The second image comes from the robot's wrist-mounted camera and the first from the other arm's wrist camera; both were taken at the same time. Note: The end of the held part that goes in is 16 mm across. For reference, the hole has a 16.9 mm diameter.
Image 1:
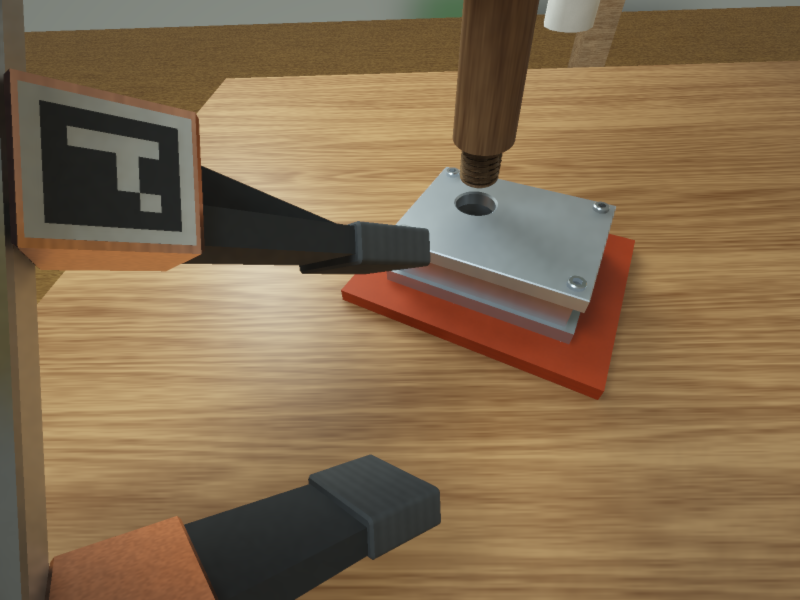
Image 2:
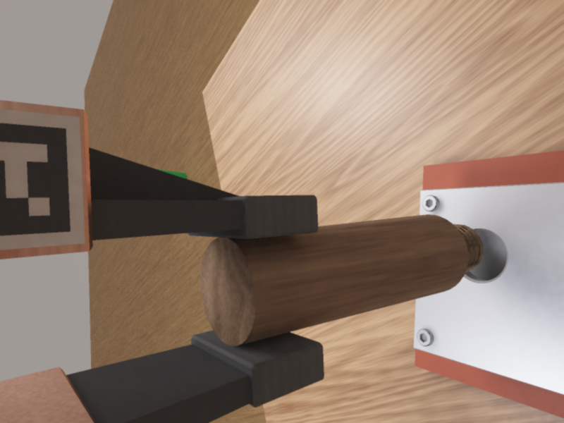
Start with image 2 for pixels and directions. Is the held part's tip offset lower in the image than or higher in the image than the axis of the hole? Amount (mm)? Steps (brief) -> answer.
Tip at (459, 247), hole at (479, 255)
Gap along the axis ≈ 10.8 mm
Pushed straight in, it lands at (476, 248)
Its miss has a component of 6.9 px up in the image
Scale that way ≈ 2.98 px/mm
Offset = 6.9 / 2.98 = 2.3 mm
Answer: 2.3 mm higher
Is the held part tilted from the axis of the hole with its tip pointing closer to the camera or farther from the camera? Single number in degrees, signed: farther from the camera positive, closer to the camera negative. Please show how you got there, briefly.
Tip at (459, 247)
50 mm back along its center line: (356, 266)
If it were straight, that would be at (352, 242)
The difference has a component of 3.0 px closer to the camera
At about 3.06 px/mm, that's 3.0 / 3.06 = 1.0 mm
Its back end leans asin(1.0 / 50) = 1° that way, so its tip points farther from the camera
Answer: +1
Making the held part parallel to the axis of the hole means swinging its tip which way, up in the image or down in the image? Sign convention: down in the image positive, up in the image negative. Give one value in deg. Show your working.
Tip at (459, 247)
50 mm back along its center line: (356, 266)
If it were straight, that would be at (352, 242)
The difference has a component of 24.0 px down in the image
At about 4.1 px/mm, that's 24.0 / 4.1 = 5.9 mm
Its back end leans asin(5.9 / 50) = 7° that way, so its tip points up in the image
Answer: +7
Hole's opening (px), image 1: (475, 203)
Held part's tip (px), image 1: (478, 177)
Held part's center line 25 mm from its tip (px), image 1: (486, 118)
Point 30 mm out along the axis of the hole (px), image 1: (485, 133)
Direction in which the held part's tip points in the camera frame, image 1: [0.06, 0.59, 0.80]
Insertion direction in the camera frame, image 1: [0.03, 0.68, 0.73]
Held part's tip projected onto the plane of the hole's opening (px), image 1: (475, 199)
